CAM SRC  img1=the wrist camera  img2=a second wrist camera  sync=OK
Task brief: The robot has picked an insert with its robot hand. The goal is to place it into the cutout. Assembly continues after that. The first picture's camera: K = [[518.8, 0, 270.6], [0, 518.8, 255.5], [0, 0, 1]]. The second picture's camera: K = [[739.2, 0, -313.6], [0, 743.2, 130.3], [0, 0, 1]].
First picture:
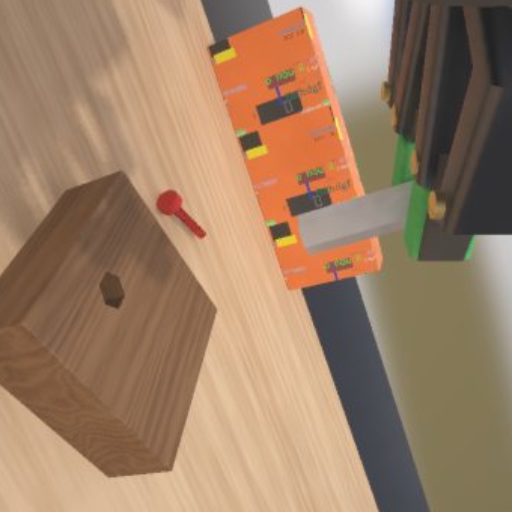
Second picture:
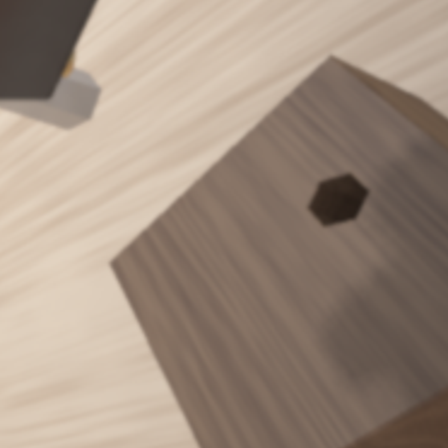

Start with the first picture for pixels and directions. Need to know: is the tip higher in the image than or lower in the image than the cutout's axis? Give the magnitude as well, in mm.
1.1 mm higher
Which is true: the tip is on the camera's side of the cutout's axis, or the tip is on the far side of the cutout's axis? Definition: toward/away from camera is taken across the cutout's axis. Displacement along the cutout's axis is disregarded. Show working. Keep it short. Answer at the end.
The first picture: tip at [303, 235], cutout at [113, 290]
The second picture: tip at [78, 101], cutout at [336, 199]
Let g be the gap along the axis, d the offset away from the first picture's camera, and s the offset downward in the first picture
s ≈ -1.1 mm
In the first picture it looks 43.2 mm out along the axis: 0.79 g + 0.61 d = 43.2
In the second picture it looks 33.4 mm out along the axis: 0.7 g - 0.42 d + 0.58 s = 33.4
Solving: g = 51.3 mm, d = 4.4 mm
Answer: far side
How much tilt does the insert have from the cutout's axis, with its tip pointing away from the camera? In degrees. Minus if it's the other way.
-7
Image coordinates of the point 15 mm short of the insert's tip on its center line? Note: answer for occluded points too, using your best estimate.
[368, 216]
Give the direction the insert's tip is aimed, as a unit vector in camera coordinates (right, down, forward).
[-0.94, 0.27, 0.23]
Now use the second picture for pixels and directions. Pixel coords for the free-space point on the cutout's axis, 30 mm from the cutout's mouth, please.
[187, 132]
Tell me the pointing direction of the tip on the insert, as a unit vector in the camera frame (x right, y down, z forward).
[0.94, 0.27, 0.18]
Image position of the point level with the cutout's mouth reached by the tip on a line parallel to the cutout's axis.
[343, 221]
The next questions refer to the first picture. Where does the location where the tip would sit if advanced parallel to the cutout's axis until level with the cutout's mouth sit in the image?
[121, 283]
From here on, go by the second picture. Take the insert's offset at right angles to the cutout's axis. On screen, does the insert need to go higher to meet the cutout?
Yes
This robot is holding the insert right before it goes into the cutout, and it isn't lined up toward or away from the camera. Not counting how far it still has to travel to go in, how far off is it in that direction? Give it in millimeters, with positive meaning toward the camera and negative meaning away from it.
+3.3 mm
